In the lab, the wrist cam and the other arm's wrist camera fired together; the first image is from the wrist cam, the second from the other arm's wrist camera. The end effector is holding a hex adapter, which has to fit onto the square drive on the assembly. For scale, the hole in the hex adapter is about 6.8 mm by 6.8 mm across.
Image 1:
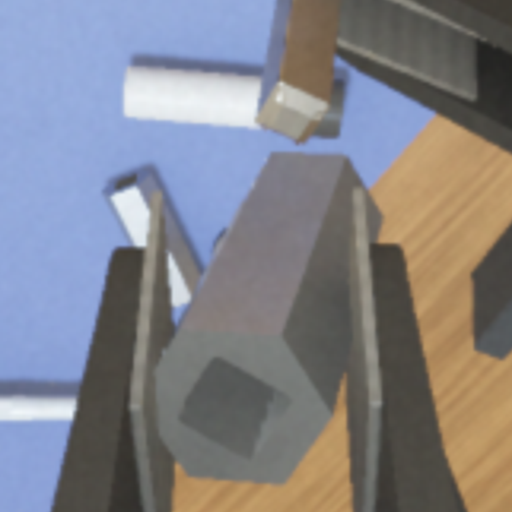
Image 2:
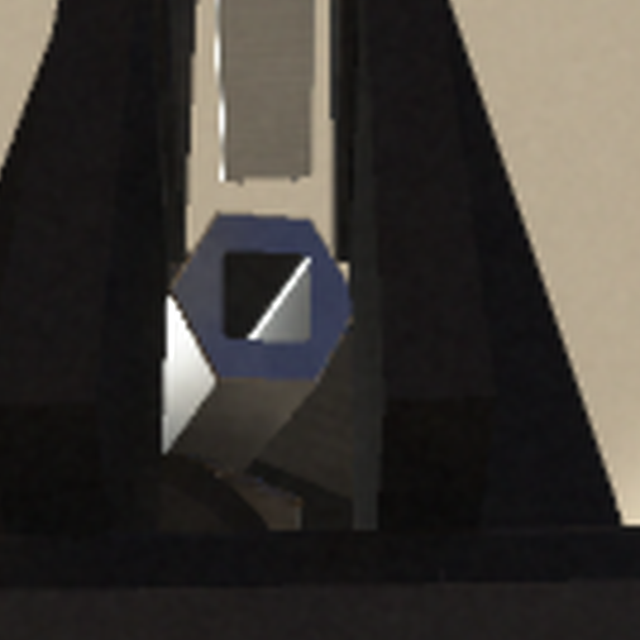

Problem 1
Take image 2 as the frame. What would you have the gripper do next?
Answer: Tilt the hex adapter's tail end 14° right and 12° toward the camera, pivoting on its leading end. Shift the hex adapter 3.3 mm away from the camera. Then slide it straight on.
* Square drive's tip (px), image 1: [290, 122]
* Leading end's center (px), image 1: [310, 212]
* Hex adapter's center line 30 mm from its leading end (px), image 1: [254, 354]
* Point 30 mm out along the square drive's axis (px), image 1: [261, 321]
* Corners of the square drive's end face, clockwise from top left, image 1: [279, 95], [323, 115], [301, 148], [258, 129]
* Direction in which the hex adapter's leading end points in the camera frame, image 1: [0.18, -0.43, 0.88]
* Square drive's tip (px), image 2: [266, 154]
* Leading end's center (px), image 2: [266, 295]
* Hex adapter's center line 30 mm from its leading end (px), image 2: [182, 415]
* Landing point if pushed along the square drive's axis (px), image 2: [264, 193]
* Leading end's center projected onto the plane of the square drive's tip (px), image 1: [319, 133]
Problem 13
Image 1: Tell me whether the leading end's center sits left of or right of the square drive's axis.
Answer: Right
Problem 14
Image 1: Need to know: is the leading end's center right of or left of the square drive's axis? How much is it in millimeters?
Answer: Right, 3.2 mm
